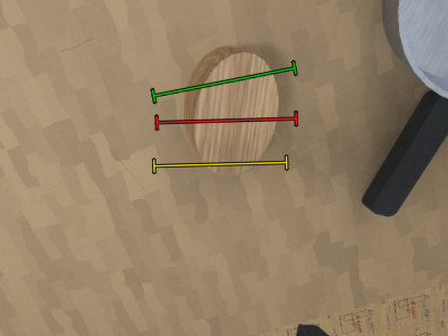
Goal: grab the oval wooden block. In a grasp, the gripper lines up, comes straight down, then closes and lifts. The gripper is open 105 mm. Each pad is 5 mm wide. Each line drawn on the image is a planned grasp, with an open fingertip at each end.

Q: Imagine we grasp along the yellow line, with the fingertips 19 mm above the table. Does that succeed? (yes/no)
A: no
